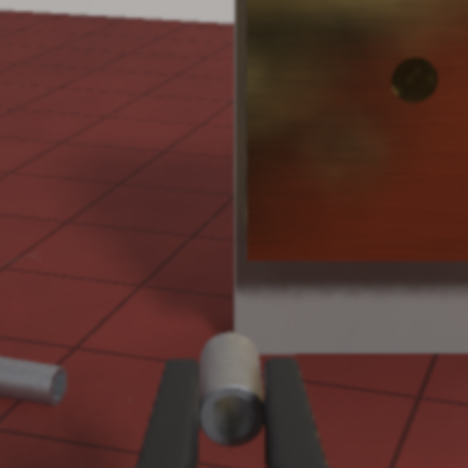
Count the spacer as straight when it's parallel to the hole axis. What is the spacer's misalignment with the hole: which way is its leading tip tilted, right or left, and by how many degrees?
Left, 2.3 degrees

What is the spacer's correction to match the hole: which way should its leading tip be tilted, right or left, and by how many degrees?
Right, 2.3 degrees

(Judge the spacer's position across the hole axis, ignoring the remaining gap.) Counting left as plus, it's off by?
41.7 mm

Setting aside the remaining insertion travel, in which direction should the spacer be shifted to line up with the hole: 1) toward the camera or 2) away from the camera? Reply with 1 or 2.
1

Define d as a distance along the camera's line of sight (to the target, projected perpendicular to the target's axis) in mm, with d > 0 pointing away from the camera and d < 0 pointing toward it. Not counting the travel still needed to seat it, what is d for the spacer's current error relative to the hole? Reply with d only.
12.5

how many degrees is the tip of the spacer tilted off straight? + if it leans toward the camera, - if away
-4.5°

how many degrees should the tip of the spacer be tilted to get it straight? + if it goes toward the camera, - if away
+4.5°
